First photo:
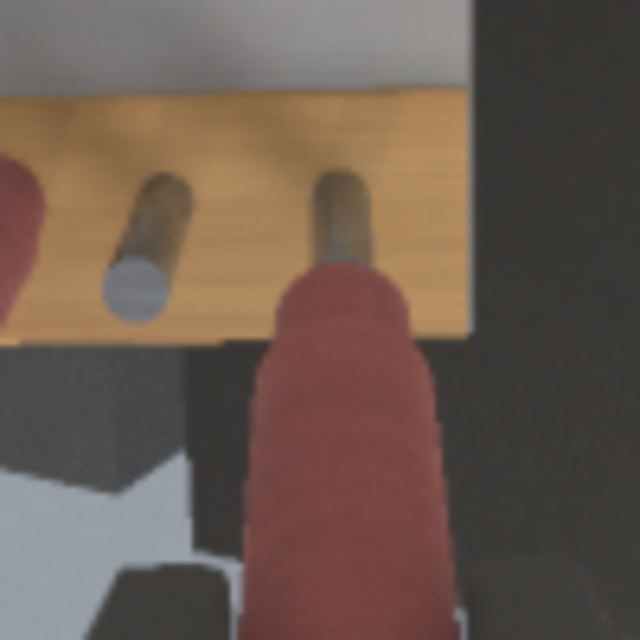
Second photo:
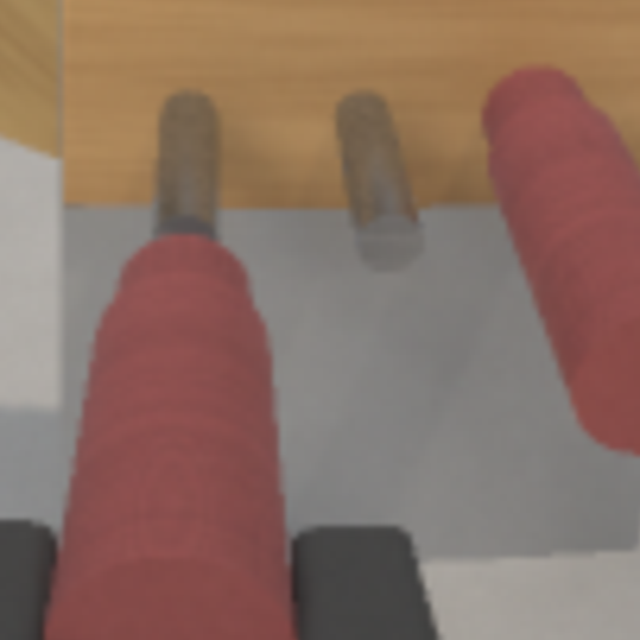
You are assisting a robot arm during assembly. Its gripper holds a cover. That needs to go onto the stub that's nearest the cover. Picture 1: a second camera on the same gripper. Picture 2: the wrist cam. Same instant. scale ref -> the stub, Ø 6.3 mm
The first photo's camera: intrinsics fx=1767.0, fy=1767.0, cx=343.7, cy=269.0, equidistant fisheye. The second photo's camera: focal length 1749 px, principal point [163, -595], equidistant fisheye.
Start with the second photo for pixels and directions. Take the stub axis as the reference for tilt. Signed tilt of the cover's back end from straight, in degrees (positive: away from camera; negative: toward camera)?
-7.0°
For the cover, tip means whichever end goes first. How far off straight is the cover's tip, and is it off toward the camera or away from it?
7.0°, away from the camera
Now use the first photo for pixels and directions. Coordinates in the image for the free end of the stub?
[342, 287]
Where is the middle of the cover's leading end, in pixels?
[342, 323]
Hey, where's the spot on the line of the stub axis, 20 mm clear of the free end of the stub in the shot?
[344, 363]
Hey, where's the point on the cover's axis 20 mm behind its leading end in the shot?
[344, 439]
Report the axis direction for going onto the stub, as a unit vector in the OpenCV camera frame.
[-0.01, -0.30, 0.95]
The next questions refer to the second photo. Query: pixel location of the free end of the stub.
[184, 244]
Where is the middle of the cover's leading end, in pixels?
[183, 294]
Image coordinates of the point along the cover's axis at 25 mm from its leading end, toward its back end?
[179, 413]
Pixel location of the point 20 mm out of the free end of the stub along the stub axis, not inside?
[181, 350]
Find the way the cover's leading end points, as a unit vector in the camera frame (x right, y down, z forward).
[0.02, 0.13, 0.99]
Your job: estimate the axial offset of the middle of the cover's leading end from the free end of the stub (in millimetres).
10 mm
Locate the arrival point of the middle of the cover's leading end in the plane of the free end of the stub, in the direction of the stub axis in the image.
[185, 244]
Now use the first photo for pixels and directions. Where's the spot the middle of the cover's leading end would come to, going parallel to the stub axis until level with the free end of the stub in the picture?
[341, 287]
